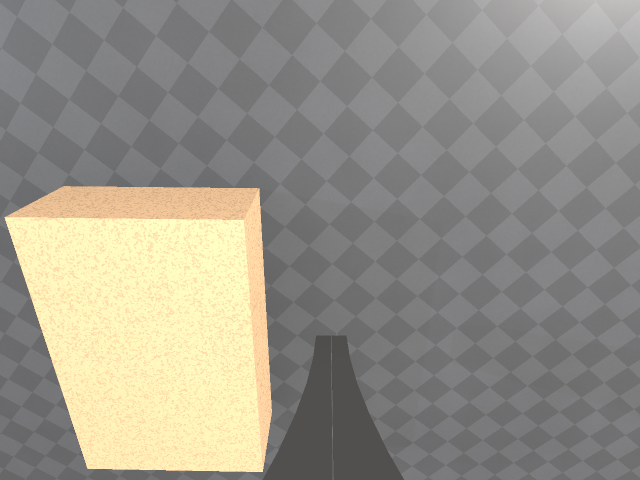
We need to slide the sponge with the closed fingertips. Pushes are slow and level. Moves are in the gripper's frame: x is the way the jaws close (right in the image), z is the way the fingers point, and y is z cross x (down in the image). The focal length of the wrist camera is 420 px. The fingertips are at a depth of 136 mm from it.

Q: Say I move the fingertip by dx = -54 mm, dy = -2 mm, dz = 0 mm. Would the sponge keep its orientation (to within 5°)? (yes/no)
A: yes

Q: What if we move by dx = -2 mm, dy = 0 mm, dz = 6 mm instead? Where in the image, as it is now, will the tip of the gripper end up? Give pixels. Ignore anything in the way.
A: (324, 343)
